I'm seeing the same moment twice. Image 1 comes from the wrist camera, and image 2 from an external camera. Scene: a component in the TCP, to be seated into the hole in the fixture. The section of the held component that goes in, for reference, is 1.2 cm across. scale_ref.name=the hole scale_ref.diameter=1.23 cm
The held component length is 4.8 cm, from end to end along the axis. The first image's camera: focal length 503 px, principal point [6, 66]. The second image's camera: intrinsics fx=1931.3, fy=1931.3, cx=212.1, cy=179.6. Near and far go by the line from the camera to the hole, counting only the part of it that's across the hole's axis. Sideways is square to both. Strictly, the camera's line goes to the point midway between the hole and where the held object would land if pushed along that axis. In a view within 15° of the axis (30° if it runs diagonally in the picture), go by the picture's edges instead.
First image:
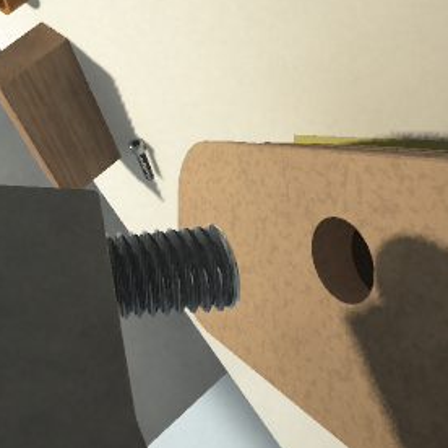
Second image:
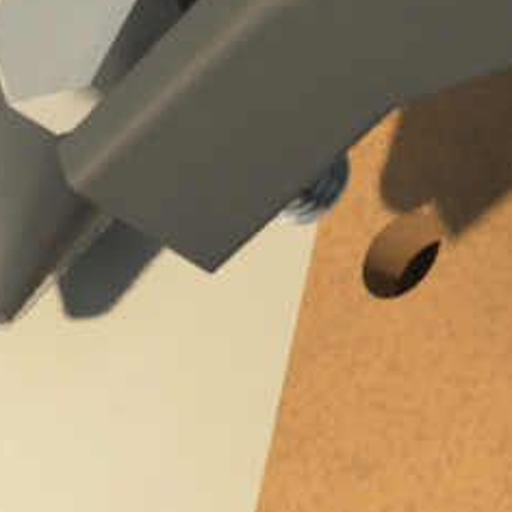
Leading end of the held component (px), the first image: [223, 265]
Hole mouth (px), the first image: [340, 259]
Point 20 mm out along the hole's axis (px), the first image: [215, 259]
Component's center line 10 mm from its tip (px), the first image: [155, 271]
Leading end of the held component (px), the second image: [310, 182]
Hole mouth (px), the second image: [400, 255]
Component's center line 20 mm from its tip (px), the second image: [212, 116]
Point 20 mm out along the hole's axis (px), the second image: [299, 178]
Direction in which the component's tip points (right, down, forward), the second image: [0.59, 0.37, 0.72]
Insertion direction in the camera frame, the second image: [0.66, 0.48, 0.57]
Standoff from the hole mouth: 19 mm
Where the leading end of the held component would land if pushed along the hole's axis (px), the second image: [405, 253]
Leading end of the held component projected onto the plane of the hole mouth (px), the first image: [340, 264]
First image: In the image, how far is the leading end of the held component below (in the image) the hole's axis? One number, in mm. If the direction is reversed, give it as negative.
+1
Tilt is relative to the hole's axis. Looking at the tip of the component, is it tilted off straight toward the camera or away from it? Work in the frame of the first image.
Toward
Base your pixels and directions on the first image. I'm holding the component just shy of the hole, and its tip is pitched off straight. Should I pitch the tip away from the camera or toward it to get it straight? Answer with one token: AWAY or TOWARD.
AWAY
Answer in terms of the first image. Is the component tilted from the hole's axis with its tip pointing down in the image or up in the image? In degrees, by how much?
5.0° up
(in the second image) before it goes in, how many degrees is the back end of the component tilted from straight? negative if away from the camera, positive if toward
+11.1°
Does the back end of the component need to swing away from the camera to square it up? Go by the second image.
Yes
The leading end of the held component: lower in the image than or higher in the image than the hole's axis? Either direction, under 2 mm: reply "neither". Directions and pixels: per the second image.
neither
